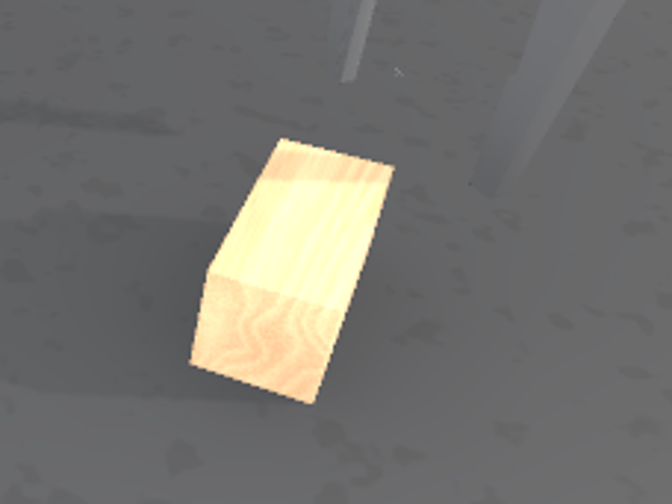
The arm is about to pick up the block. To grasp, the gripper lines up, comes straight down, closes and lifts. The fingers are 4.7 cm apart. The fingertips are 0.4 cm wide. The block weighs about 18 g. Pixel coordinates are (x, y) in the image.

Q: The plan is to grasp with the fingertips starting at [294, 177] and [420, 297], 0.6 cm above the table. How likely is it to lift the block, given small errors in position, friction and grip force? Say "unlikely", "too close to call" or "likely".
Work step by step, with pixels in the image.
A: Way in: clear.
The fingers overlap it by 1.7 cm from their tips.
They only catch its edge, so the first finger pushes it aside.
Answer: unlikely
